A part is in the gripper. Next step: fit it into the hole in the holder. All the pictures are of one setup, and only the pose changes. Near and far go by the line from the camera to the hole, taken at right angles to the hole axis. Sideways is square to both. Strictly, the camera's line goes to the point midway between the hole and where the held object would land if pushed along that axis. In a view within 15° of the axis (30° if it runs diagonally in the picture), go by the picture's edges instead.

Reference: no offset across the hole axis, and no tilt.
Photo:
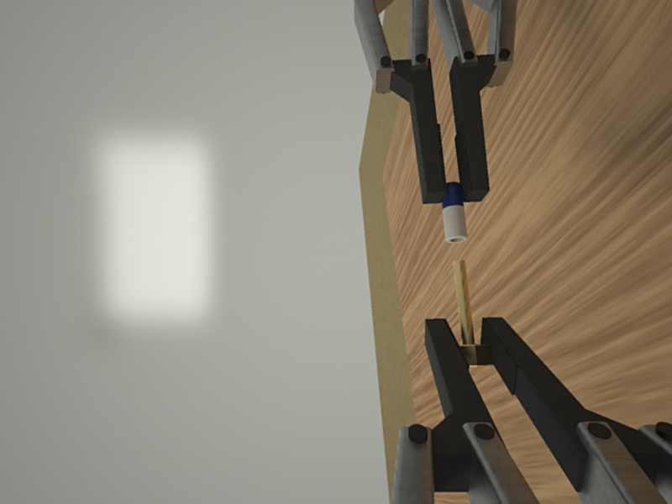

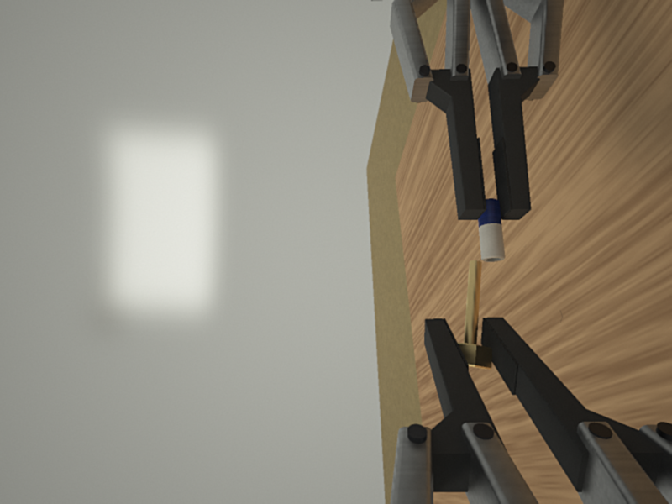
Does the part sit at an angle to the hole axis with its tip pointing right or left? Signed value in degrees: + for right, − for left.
8
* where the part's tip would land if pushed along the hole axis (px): (475, 260)

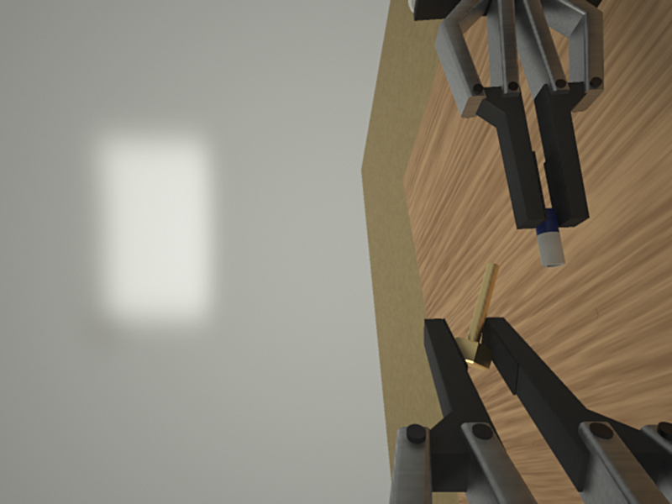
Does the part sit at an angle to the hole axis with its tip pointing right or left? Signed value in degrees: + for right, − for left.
19
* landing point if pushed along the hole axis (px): (492, 262)

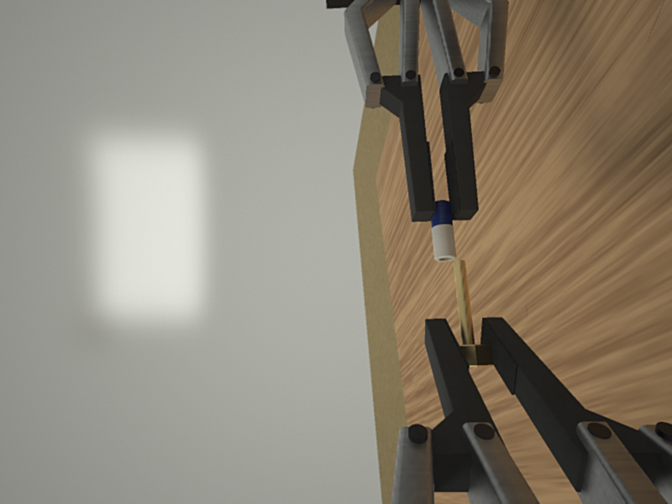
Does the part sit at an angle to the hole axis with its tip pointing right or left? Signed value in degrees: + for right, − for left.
0
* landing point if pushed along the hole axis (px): (458, 258)

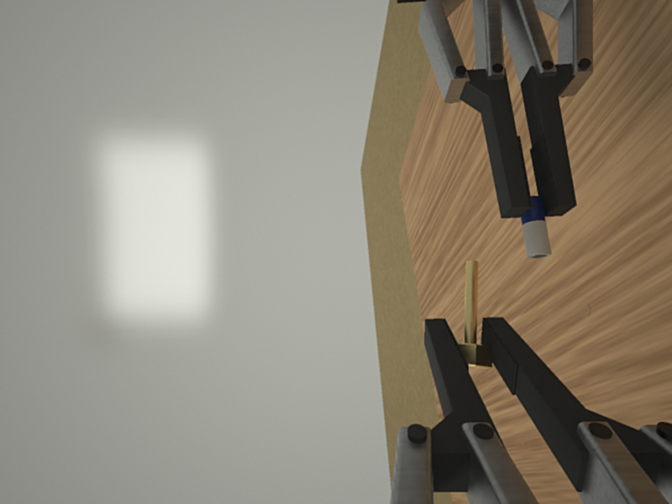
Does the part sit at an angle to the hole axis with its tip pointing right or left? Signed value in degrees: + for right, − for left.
8
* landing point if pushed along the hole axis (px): (471, 258)

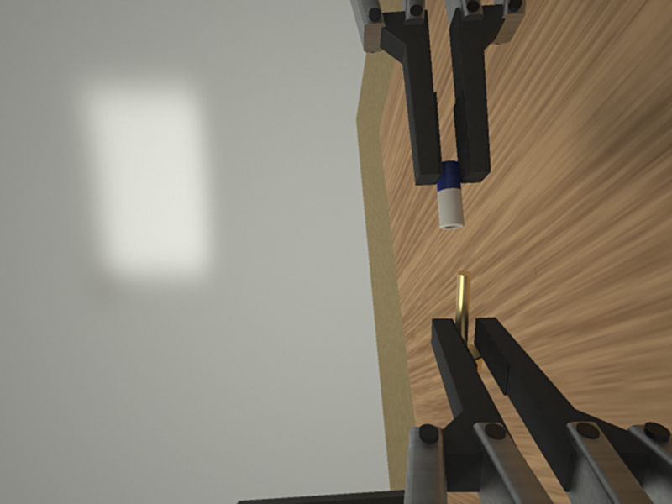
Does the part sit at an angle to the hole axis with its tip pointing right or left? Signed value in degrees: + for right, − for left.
6
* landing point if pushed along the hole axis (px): (460, 226)

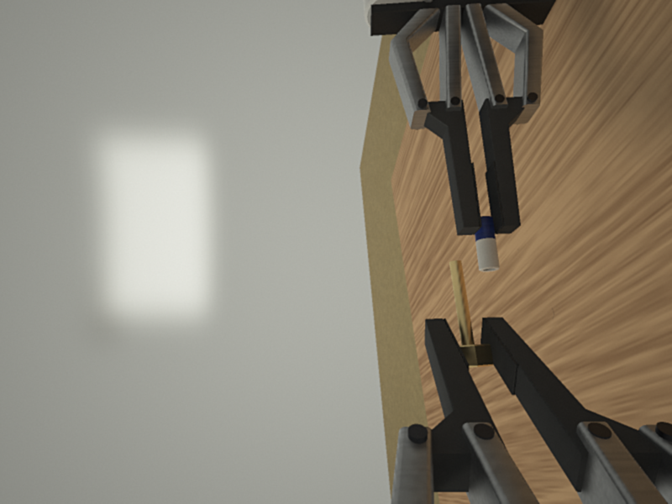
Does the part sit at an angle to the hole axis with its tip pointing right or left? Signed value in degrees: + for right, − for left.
-2
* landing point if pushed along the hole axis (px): (455, 260)

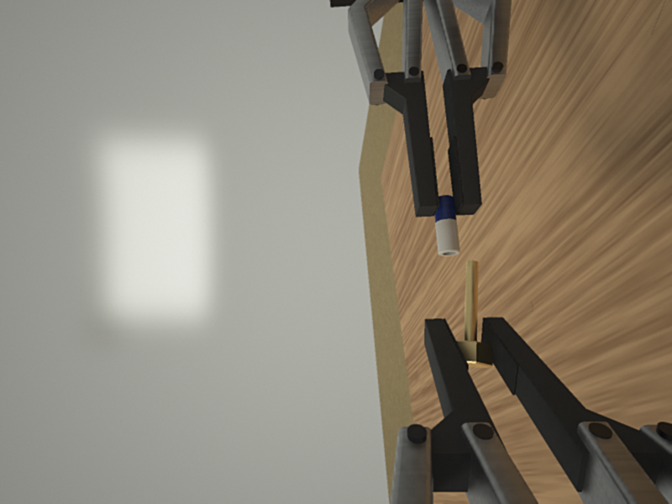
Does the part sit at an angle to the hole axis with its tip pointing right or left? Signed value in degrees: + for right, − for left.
8
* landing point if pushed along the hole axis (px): (471, 253)
